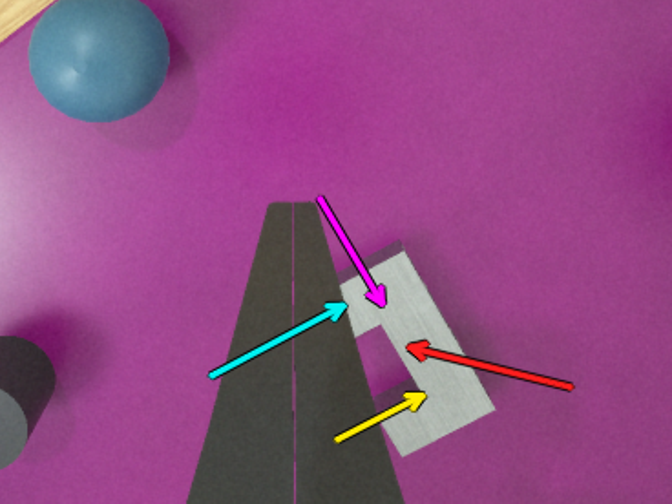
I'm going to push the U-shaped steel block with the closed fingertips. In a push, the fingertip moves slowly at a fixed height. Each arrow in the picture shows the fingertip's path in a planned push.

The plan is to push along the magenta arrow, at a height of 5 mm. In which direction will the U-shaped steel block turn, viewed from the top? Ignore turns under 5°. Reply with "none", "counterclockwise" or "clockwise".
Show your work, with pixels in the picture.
The push goes from (320, 198) to (382, 303).
In the picture, it goes mostly down.
The center of mass is at (407, 345).
The push's line passes through the center of mass.
Pushing down, through the center of mass, slides it with almost no turn.
Answer: none
